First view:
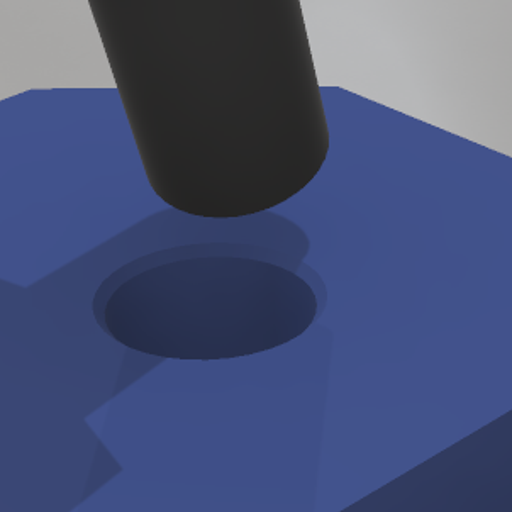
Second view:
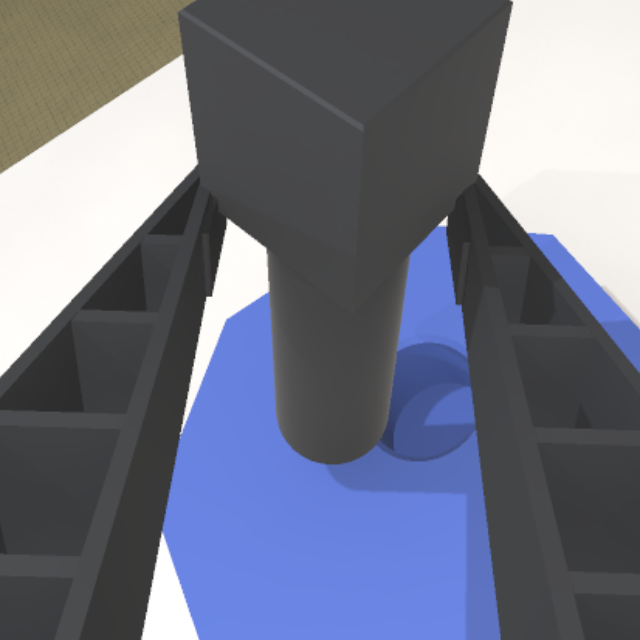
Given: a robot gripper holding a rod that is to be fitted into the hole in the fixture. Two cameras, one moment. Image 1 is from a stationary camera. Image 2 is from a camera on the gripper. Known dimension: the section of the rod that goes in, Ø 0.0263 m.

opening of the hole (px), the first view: [210, 298]
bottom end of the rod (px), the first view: [236, 149]
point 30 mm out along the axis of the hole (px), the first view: [195, 92]
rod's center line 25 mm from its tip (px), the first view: [197, 9]
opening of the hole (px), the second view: [421, 395]
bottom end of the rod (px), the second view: [332, 408]
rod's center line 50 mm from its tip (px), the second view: [336, 290]
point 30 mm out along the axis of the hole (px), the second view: [387, 338]
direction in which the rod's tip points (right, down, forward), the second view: [-0.03, 0.71, 0.71]
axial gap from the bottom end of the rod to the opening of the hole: 13 mm
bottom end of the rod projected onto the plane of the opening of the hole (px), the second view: [349, 429]
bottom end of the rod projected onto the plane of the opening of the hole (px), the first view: [241, 231]
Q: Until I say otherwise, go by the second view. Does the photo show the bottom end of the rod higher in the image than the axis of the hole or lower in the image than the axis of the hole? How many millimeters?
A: lower, 6 mm
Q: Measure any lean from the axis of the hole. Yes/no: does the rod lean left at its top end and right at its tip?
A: no
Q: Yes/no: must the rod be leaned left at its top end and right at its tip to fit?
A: yes
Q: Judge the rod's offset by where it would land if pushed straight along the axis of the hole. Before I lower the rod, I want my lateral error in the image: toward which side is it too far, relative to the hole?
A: The left.
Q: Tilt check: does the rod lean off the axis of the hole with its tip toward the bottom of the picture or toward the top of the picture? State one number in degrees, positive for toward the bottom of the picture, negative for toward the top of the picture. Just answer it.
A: 2
